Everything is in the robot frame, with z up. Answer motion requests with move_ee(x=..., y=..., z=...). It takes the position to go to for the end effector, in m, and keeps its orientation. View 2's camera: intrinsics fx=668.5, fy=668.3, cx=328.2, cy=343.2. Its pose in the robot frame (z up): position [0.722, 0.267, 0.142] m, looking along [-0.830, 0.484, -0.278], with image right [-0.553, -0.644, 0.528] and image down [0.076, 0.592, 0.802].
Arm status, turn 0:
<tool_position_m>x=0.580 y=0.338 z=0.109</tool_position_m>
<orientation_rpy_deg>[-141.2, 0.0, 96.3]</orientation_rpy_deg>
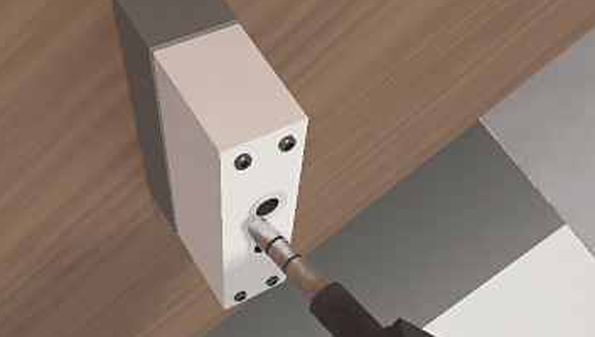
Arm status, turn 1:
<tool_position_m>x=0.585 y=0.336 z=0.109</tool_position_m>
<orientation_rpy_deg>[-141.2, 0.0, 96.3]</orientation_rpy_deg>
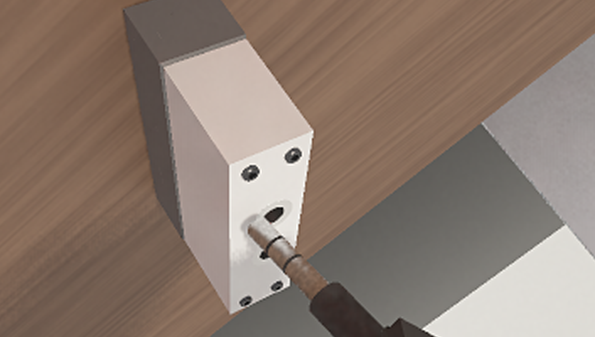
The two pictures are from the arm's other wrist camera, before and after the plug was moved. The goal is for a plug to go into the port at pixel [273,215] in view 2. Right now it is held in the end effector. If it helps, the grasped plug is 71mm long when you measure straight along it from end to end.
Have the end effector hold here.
move_ee(x=0.585, y=0.336, z=0.109)
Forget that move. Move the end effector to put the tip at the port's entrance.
move_ee(x=0.577, y=0.334, z=0.106)
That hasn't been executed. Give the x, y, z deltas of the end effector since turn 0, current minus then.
x=0.005 y=-0.002 z=0.000
